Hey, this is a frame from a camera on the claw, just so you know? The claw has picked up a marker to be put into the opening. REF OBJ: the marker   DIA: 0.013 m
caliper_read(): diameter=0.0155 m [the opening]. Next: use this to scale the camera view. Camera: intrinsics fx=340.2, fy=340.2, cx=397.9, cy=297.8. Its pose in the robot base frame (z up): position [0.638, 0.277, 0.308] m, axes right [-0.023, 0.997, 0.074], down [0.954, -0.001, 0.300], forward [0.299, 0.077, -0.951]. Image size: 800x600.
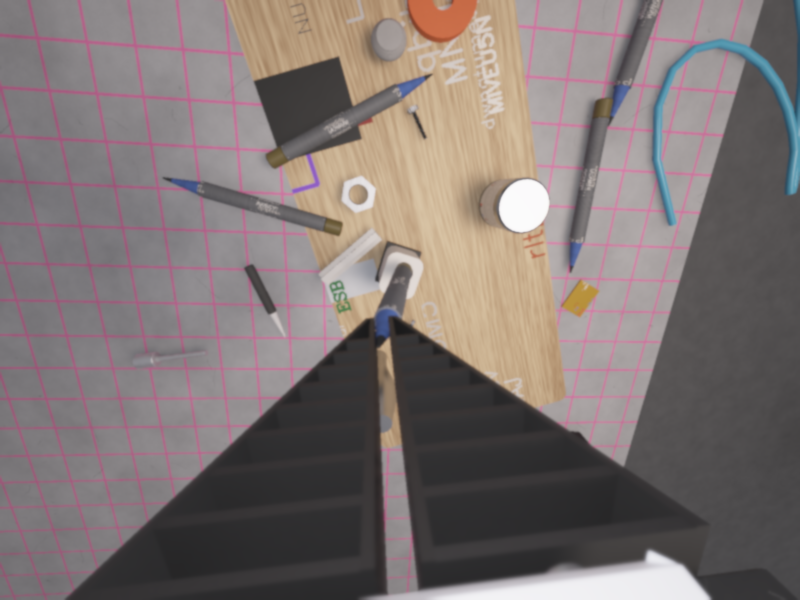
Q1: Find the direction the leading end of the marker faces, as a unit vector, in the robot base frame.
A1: [0.02, 0.15, -0.99]

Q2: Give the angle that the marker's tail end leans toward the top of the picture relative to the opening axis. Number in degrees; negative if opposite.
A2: 1

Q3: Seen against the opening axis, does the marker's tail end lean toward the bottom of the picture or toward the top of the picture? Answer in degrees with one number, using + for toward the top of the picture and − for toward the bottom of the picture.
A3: 1

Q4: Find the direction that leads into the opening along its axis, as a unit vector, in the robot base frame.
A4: [0.00, 0.00, -1.00]

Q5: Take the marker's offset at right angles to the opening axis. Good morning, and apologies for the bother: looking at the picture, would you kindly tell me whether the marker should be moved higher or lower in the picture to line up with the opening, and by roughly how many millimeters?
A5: Lower, by 4 mm

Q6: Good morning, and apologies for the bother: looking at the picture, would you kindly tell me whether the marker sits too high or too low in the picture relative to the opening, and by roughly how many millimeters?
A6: Too high, by 4 mm

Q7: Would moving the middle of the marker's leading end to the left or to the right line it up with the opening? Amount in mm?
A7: 0 mm

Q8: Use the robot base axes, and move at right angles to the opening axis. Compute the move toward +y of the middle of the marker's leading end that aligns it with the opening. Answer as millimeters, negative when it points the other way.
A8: 0

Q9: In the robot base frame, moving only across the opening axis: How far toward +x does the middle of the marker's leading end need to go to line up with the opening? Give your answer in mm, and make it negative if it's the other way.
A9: 4

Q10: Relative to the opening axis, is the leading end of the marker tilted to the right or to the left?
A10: Right

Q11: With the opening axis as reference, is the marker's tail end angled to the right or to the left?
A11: Left
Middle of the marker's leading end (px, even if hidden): (403, 270)
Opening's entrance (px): (403, 273)
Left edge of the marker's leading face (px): (396, 269)
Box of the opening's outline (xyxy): [393, 263, 413, 282]
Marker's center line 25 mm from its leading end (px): (401, 276)
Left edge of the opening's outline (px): (393, 273)
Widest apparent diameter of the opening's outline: 19 px
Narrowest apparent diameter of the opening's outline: 19 px
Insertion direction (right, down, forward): [-0.07, -0.30, 0.95]
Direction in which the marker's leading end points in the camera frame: [0.08, -0.28, 0.96]

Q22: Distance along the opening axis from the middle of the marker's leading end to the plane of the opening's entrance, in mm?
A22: Hard to tell from nearly end-on: about 0 to 10 mm. A look from the side would settle it.
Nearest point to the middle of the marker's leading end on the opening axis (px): (404, 274)
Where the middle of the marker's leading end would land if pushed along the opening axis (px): (403, 268)
